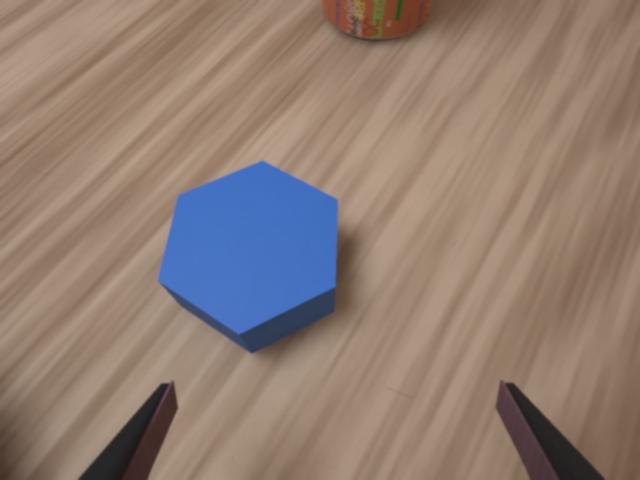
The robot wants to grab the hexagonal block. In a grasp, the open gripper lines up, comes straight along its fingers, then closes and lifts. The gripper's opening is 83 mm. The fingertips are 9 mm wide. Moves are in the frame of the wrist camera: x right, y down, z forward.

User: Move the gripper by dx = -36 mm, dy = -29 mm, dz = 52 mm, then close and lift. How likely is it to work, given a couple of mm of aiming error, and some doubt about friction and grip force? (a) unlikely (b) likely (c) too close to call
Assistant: b
